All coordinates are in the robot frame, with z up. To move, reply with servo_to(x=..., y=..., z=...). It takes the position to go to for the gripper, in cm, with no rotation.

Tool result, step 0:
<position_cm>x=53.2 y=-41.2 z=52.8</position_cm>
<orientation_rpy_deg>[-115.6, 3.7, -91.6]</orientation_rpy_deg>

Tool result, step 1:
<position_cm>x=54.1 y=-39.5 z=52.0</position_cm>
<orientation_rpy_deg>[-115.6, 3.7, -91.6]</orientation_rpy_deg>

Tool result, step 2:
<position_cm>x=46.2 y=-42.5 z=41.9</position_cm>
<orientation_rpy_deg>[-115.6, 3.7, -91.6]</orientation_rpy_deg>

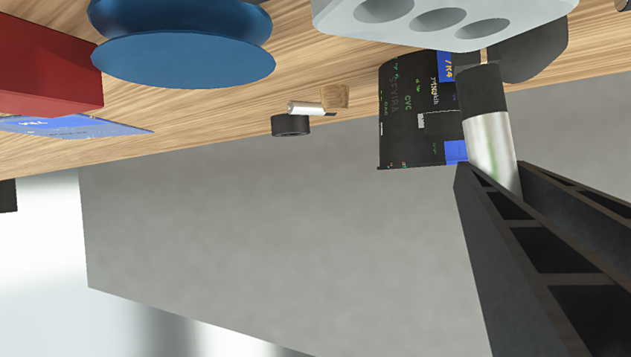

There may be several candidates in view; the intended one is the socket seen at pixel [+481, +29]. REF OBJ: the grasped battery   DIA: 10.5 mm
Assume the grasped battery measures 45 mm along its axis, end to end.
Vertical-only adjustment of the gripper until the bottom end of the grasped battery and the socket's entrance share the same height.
servo_to(x=46.2, y=-42.5, z=40.7)
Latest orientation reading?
[-115.6, 3.7, -91.6]
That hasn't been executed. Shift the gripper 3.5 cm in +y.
servo_to(x=46.2, y=-39.0, z=41.9)
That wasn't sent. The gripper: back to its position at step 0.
servo_to(x=53.2, y=-41.2, z=52.8)
